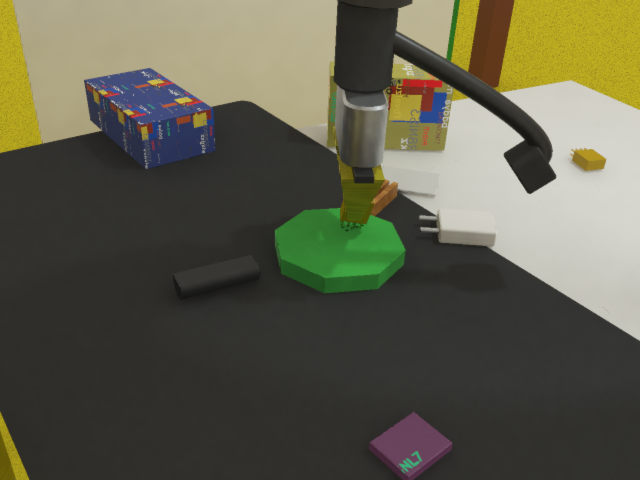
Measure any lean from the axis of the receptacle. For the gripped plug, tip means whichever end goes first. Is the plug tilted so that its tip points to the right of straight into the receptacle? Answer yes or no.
no
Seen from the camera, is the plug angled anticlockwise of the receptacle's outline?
No
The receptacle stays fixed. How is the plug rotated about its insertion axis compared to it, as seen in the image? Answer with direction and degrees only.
clockwise 29.9 degrees
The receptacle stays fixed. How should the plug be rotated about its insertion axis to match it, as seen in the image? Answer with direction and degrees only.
counterclockwise 29.9 degrees
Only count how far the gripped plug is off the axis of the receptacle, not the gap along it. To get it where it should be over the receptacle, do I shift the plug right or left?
right
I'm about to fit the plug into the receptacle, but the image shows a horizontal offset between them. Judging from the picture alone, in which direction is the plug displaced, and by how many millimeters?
Left, 2.0 mm.
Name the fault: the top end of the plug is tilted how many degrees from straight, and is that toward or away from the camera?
14.9 degrees toward the camera
